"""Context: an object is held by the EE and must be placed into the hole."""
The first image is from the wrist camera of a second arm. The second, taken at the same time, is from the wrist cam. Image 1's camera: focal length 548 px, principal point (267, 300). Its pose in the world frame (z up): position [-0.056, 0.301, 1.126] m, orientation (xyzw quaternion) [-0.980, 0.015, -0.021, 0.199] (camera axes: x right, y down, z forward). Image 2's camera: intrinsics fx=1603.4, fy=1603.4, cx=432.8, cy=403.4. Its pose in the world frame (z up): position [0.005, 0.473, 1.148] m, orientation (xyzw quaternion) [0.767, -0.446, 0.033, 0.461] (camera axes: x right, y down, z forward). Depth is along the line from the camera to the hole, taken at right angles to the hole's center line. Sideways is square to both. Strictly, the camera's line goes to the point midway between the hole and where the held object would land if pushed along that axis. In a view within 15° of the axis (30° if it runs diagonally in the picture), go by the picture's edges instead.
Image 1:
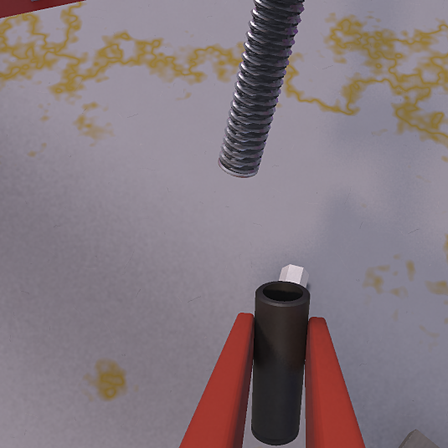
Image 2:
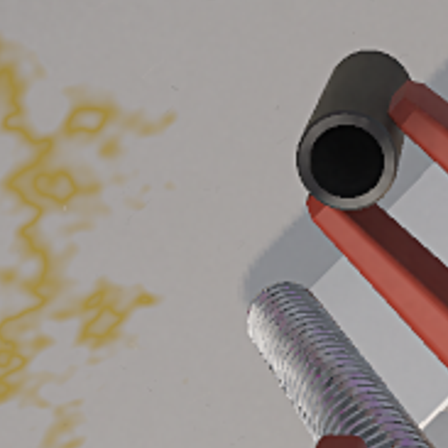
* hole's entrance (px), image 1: (282, 292)
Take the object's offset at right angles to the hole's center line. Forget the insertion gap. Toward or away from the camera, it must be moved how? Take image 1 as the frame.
Away from the camera
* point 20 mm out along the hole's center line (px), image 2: (330, 209)
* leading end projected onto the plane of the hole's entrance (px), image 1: (236, 296)
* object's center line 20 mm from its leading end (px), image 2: (333, 387)
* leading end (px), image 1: (237, 167)
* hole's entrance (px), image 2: (346, 161)
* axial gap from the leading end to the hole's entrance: 2.72 cm
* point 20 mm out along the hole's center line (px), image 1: (288, 202)
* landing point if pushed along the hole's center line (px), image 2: (311, 239)
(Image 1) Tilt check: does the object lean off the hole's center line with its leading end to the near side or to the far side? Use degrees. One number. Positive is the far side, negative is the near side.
16
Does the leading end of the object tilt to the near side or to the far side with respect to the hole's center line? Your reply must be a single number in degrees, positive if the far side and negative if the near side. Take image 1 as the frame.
16
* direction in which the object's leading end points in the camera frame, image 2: [-0.31, -0.37, 0.88]
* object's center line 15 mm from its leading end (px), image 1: (257, 90)
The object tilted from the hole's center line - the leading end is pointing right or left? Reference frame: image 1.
left
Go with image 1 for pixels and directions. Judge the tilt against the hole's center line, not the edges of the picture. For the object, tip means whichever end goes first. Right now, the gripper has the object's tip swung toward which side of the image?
Left
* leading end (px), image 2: (283, 317)
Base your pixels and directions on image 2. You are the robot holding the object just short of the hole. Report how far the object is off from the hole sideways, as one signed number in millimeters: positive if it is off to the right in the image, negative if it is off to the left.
-0.9 mm
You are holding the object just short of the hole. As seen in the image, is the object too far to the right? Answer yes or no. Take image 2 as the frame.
No
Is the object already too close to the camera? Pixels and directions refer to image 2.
No
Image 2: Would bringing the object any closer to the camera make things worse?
No
